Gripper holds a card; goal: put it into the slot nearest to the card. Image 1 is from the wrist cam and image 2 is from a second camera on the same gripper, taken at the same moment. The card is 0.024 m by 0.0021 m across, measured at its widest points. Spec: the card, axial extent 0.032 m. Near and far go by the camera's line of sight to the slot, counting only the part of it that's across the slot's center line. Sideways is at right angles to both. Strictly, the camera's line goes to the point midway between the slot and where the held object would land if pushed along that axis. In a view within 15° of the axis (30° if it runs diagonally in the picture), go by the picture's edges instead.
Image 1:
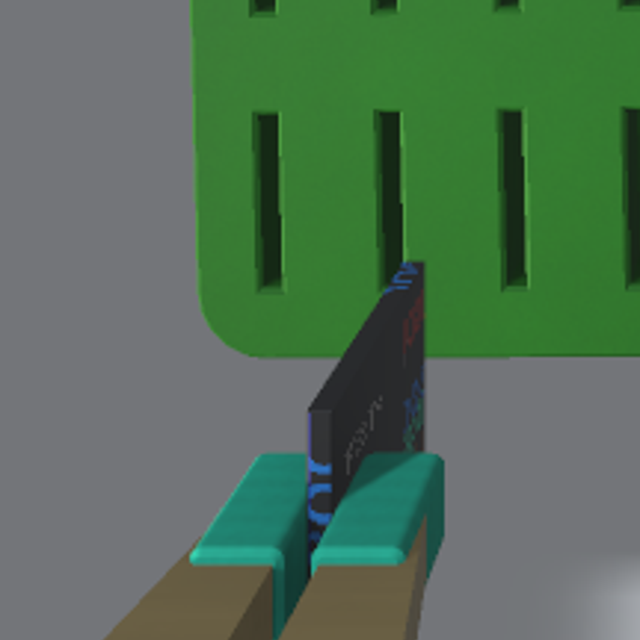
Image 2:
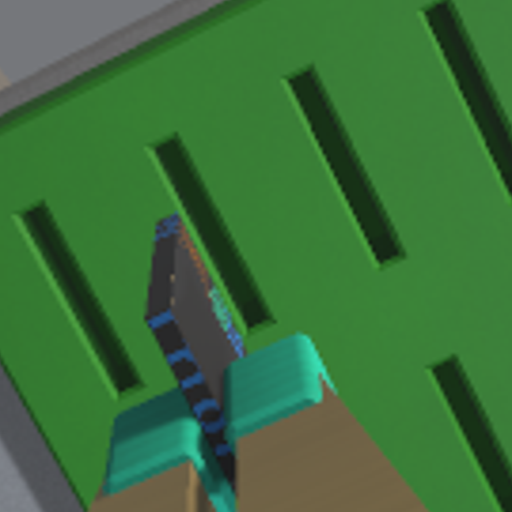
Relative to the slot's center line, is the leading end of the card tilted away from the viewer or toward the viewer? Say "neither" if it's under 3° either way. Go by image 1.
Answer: neither
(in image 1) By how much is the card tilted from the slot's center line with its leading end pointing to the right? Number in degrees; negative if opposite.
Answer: -2
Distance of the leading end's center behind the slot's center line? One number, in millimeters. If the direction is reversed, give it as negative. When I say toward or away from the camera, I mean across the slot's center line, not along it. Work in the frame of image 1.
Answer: 1
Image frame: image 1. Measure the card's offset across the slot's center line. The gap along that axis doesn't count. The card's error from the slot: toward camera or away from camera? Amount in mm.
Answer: Away from camera, 1 mm.
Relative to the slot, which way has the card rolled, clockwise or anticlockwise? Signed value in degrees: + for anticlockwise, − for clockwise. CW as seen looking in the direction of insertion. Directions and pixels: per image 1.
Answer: -1
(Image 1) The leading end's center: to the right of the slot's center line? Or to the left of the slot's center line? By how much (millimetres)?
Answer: Right, 1 mm
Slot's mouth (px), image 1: [513, 200]
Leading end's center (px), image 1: [415, 373]
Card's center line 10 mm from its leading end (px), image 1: [390, 421]
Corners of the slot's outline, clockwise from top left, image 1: [501, 112], [521, 112], [525, 287], [505, 287]
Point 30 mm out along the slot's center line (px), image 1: [459, 287]
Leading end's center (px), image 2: [225, 332]
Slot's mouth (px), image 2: [211, 236]
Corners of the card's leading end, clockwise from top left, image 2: [156, 221], [178, 211], [291, 439], [270, 448]
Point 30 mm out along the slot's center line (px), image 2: [223, 297]
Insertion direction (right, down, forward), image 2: [-0.05, -0.25, 0.97]
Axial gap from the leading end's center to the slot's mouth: 48 mm
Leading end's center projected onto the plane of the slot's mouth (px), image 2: [205, 224]
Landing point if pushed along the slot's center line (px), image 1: [513, 211]
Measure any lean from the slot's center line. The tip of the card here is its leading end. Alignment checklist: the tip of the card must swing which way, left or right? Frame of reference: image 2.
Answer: left
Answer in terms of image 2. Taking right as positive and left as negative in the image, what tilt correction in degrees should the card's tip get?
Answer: -2°
